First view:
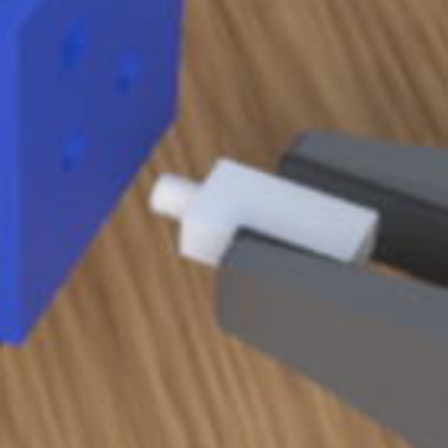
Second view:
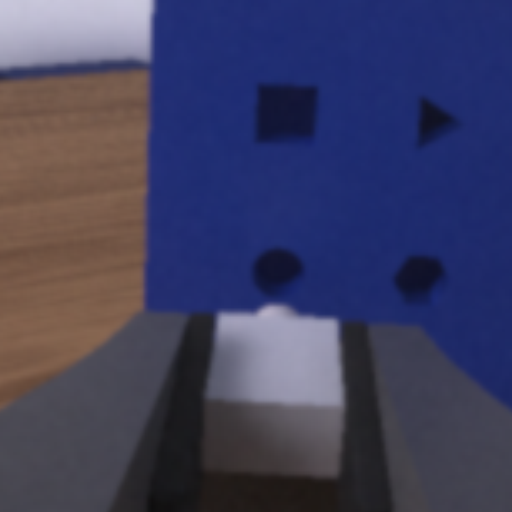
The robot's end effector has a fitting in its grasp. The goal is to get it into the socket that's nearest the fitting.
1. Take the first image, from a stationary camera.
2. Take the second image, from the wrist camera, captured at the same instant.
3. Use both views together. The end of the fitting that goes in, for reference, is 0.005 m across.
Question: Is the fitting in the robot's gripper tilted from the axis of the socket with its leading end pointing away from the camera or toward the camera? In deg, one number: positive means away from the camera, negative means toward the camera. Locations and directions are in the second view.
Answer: 0

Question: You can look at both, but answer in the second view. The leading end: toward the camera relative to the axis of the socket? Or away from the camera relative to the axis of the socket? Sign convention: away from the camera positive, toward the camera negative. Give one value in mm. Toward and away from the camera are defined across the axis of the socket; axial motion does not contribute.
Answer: +2

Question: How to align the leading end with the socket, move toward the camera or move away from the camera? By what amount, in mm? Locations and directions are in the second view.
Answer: Toward, 2 mm

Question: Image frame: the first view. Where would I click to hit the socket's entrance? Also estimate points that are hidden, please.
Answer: [72, 150]

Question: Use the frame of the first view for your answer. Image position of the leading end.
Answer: [159, 191]

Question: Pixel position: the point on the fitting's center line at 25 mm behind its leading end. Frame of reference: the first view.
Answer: [347, 258]

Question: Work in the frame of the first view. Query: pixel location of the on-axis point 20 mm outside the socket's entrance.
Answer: [219, 202]

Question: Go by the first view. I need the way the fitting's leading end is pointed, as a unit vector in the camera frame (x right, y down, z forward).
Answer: [-0.87, -0.36, 0.32]

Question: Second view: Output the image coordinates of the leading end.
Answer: [277, 327]

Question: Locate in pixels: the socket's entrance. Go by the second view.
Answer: [278, 273]

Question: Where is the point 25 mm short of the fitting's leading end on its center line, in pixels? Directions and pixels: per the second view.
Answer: [272, 432]

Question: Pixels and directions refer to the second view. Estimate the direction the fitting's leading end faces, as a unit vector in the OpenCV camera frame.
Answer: [0.06, -0.27, 0.96]

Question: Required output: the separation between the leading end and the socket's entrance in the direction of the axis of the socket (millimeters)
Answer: 12 mm

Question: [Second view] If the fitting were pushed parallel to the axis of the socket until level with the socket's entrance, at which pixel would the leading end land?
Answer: [278, 290]

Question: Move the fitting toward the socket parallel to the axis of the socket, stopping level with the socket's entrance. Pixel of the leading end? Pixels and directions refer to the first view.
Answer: [73, 160]

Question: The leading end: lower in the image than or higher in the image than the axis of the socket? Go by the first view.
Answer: Lower
